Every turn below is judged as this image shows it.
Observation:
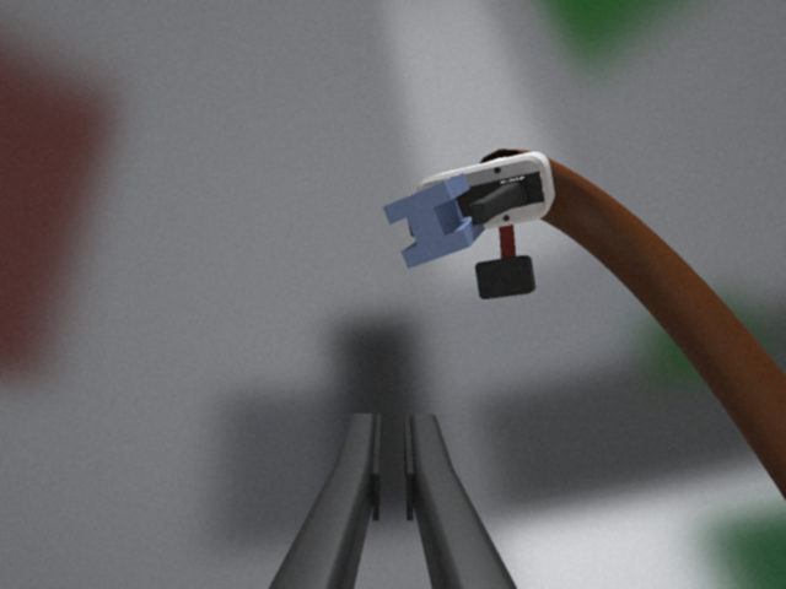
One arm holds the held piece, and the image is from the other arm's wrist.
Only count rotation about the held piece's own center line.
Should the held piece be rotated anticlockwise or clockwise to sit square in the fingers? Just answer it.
Clockwise
